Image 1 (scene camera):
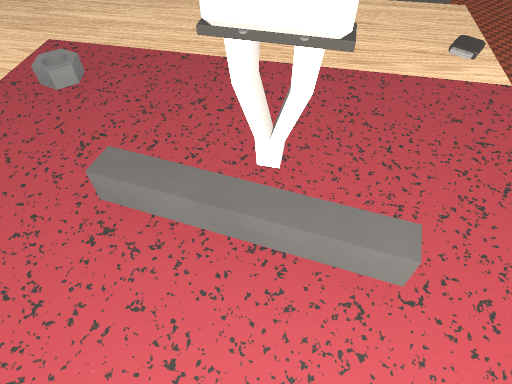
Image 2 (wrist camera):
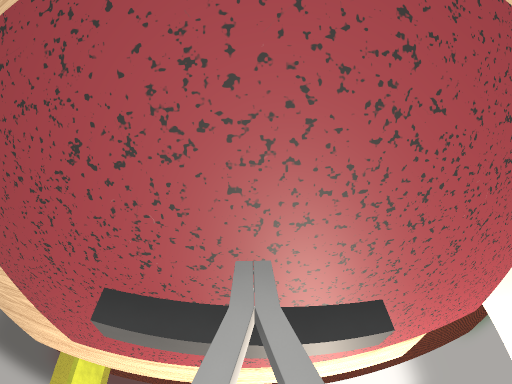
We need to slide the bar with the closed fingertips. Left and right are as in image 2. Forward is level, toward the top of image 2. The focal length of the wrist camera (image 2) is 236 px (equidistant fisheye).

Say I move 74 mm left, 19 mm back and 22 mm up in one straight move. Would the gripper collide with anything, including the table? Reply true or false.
false
